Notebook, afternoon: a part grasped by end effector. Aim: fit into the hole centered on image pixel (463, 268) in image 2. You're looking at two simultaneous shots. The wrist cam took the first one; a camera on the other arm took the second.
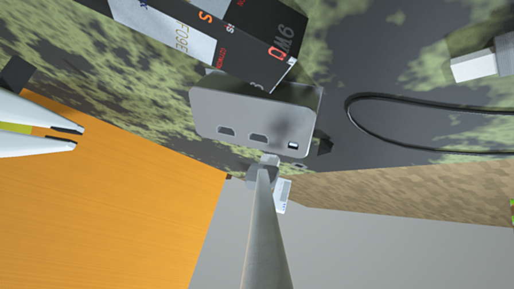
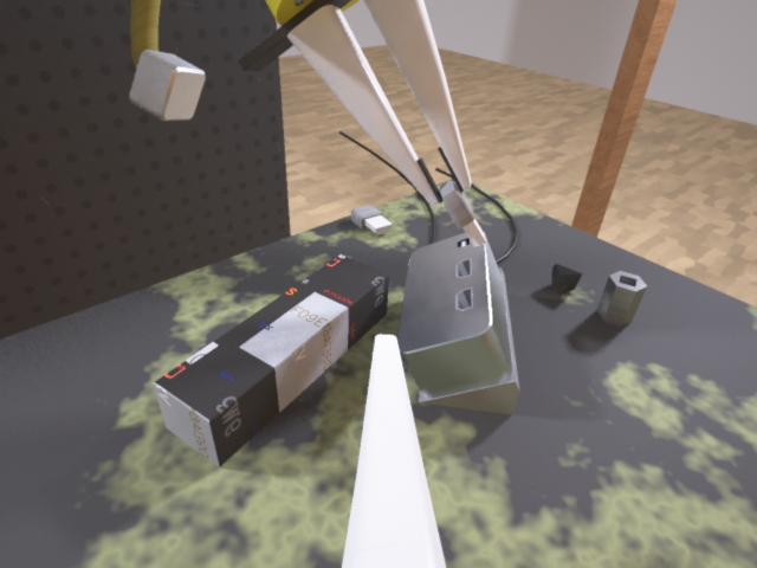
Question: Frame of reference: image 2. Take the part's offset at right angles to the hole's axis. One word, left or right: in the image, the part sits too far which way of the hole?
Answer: right
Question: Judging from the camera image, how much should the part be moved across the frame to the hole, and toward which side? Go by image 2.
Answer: 14.0 mm toward the left
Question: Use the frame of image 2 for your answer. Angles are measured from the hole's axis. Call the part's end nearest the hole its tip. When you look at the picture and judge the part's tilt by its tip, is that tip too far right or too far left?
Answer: The tip is too far right.
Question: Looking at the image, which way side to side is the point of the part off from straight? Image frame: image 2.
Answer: Right
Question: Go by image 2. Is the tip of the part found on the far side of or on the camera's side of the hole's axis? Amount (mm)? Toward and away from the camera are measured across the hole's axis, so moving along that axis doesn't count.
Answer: far side, 10.8 mm
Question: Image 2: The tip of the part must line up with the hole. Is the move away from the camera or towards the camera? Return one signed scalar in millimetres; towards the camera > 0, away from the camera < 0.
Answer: 10.8
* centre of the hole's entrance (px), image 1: (258, 137)
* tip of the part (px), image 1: (270, 157)
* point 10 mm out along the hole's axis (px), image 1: (254, 145)
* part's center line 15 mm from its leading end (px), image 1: (265, 168)
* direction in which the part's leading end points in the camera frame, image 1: [0.28, -0.50, 0.82]
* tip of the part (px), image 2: (478, 239)
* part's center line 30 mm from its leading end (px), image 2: (453, 198)
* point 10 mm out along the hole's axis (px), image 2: (457, 254)
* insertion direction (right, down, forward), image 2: [0.42, 0.78, 0.47]
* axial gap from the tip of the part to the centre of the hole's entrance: 7.7 mm
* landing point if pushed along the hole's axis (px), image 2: (483, 250)
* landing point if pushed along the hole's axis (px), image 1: (272, 151)
